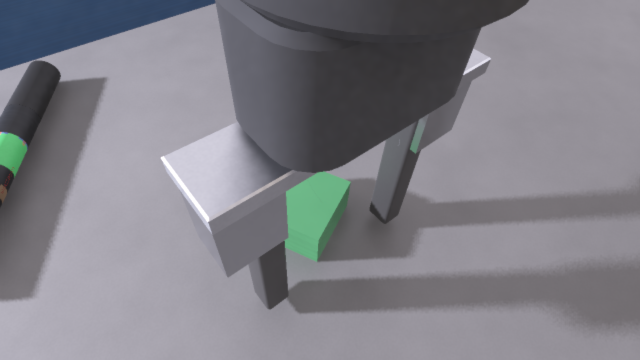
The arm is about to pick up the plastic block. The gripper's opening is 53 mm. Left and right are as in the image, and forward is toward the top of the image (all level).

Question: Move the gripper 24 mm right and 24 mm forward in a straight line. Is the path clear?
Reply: No
